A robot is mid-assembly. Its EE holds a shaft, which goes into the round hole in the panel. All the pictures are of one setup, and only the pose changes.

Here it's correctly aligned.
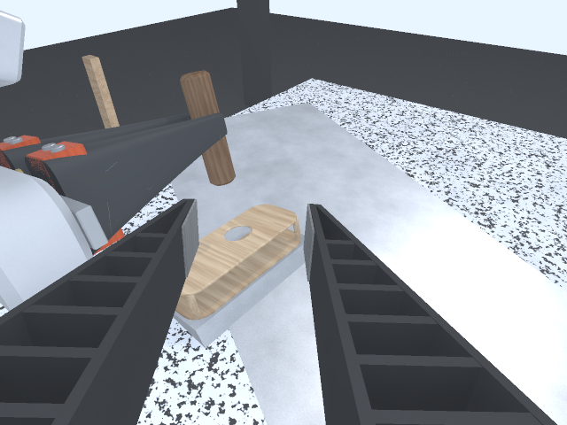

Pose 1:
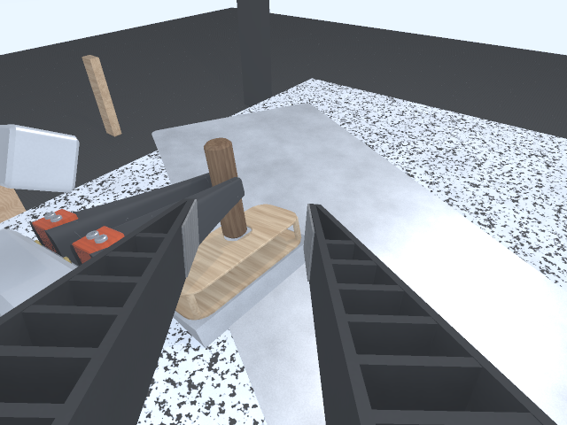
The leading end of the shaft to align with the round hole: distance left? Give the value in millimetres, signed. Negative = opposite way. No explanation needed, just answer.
-2
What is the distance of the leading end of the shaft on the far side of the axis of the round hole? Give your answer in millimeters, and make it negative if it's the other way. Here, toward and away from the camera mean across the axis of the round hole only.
-1
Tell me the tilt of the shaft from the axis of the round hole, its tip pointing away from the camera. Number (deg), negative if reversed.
4
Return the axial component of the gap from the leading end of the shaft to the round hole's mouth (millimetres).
1
